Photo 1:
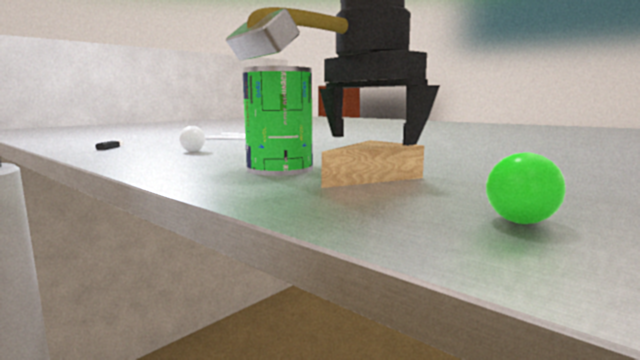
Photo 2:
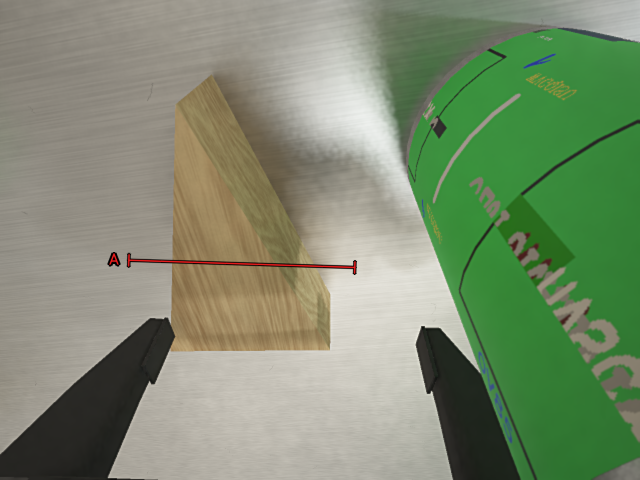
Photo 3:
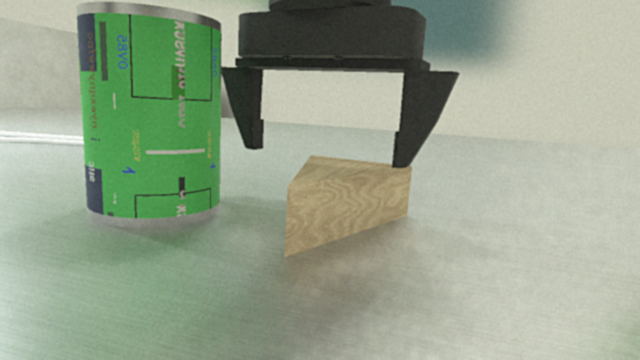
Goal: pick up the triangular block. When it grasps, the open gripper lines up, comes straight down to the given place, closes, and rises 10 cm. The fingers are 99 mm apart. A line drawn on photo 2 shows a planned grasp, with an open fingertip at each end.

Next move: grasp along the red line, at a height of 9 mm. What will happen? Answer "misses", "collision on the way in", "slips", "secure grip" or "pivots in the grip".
secure grip
